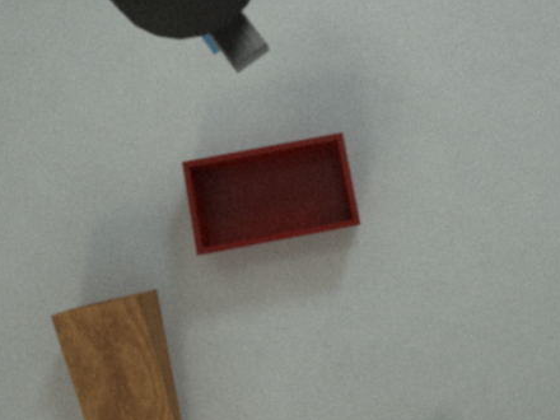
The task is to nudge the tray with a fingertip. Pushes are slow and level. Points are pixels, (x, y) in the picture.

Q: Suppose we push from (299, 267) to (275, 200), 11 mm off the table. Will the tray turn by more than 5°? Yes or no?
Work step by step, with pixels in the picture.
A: In the picture, it goes mostly up.
The center of mass is at (273, 195).
The push's line passes through the center of mass.
Pushing up, through the center of mass, slides it with almost no turn.
Answer: No
